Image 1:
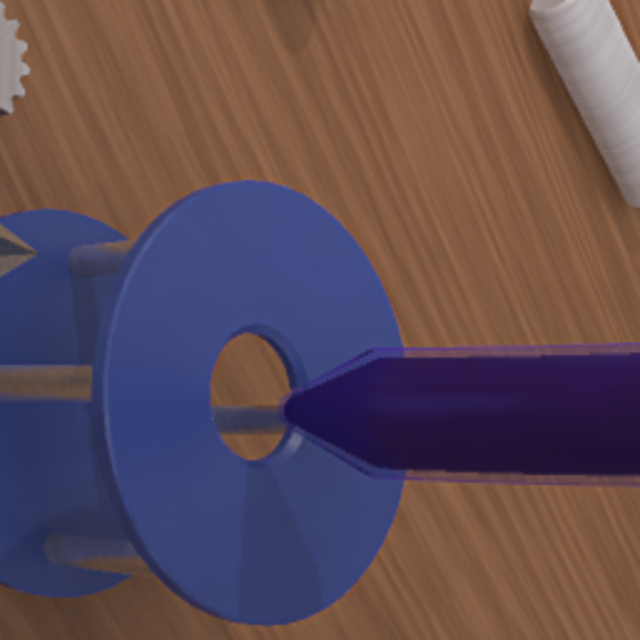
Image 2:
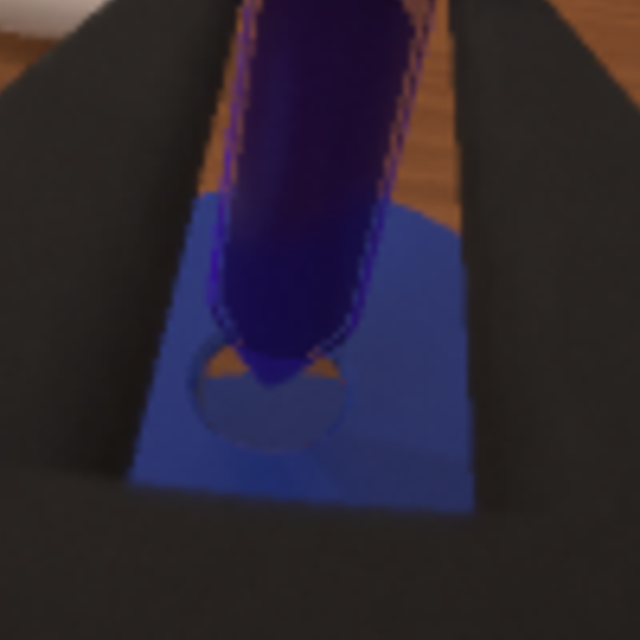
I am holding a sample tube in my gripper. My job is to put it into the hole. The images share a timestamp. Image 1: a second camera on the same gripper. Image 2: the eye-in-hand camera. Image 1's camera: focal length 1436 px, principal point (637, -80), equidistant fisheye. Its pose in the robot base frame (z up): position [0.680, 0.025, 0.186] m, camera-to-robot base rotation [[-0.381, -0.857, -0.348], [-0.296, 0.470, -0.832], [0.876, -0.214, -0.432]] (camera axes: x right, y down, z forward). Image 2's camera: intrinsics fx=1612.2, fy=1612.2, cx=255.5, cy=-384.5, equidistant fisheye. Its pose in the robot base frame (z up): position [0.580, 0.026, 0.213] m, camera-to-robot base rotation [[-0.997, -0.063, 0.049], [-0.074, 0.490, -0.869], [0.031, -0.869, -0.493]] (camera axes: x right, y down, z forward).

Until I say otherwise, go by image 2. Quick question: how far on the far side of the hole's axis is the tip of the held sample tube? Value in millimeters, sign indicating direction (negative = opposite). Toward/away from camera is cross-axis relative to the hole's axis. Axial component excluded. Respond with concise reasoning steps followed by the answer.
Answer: Image 2: tip at (270, 372), hole at (271, 382)
Image 1: tip at (287, 410), hole at (261, 396)
Let g be the gap along the axis, d the offset away from image 2's camera, and s the offset to the right in image 2
s ≈ -0.2 mm
In image 2 it looks 1.2 mm out along the axis: 0.55 g + 0.84 d = 1.2
In image 1 it looks 1.9 mm across the axis (down is positive): -0.69 d + 0.73 s = 1.9
Solving: g = 6.7 mm, d = -3.0 mm
Answer: -3.0

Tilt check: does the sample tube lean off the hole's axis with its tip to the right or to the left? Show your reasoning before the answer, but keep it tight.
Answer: Tip at (270, 372)
50 mm back along its center line: (326, 75)
If it were straight, that would be at (290, 74)
The difference has a component of 36.1 px to the right
At about 10.84 px/mm, that's 36.1 / 10.84 = 3.3 mm
Its tail end leans asin(3.3 / 50) = 4° that way, so its tip points to the left
Answer: left
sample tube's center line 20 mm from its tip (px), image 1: (412, 413)
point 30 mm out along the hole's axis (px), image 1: (438, 390)
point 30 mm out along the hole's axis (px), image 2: (282, 229)
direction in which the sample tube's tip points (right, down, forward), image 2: [-0.10, 0.87, 0.49]
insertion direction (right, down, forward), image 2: [-0.03, 0.87, 0.49]
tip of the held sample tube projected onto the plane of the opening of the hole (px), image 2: (268, 403)
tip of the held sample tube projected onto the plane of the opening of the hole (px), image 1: (250, 410)

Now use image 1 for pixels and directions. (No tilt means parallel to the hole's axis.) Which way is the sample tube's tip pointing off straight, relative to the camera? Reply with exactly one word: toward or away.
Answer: toward
